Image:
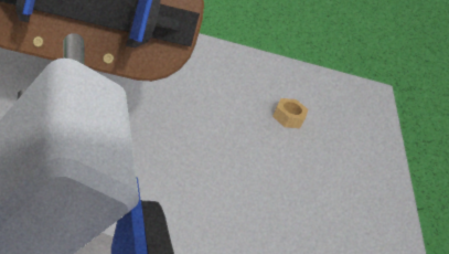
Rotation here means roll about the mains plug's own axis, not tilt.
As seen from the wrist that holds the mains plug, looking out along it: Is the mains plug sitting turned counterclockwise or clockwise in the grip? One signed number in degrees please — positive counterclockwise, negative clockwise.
-31
